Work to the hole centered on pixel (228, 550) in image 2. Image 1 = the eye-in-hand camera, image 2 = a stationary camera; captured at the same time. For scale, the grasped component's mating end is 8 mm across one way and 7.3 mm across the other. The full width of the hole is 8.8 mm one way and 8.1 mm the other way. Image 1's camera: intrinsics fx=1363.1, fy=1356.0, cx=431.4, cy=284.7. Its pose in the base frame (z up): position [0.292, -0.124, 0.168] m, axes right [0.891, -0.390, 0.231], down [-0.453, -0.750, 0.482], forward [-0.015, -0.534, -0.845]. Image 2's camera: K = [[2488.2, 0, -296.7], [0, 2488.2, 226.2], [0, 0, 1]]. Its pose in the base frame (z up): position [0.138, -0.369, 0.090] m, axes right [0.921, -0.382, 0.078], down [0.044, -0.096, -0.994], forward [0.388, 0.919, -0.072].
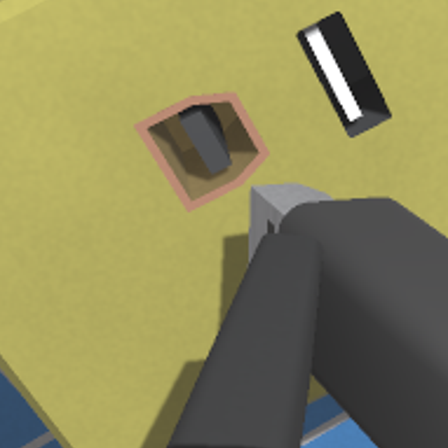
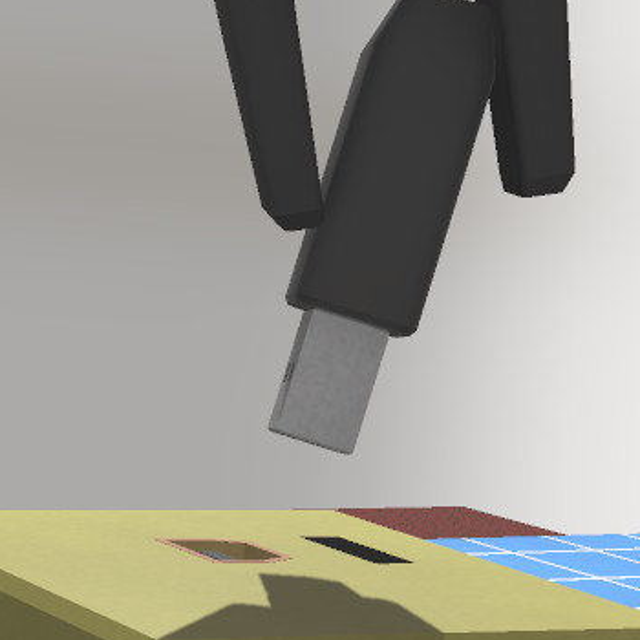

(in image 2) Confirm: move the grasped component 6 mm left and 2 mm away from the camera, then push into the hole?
Not yet. Swing the grasped component's tail end 11° left and 9° toward the camera, pivoting on its tip. Turn it 31° counterclockwise, as seen from its tail end. Then make that move, and push it straight in.
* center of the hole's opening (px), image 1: x=207, y=146
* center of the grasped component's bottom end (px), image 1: x=286, y=224
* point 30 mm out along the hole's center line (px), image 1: x=242, y=299
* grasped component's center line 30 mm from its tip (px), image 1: x=433, y=355
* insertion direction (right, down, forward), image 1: [-0.23, -0.48, 0.85]
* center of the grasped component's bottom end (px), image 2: x=309, y=442
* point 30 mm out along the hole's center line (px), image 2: x=257, y=235
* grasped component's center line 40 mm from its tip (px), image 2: x=436, y=34
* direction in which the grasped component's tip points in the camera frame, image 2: [-0.30, 0.95, -0.03]
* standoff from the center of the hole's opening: 11 mm
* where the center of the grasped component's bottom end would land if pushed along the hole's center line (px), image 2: x=297, y=563
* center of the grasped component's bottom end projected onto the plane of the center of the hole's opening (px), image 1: x=270, y=173
